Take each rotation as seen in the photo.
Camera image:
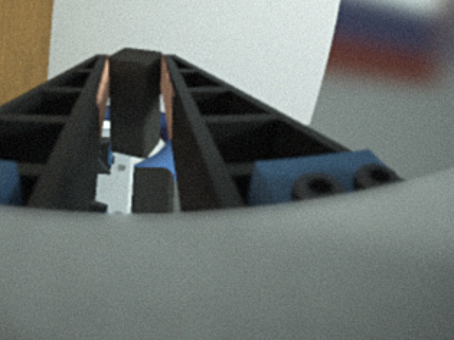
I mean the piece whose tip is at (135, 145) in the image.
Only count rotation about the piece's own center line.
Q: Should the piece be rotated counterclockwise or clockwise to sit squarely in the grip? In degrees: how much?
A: 24.4° counterclockwise
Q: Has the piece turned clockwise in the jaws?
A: Yes
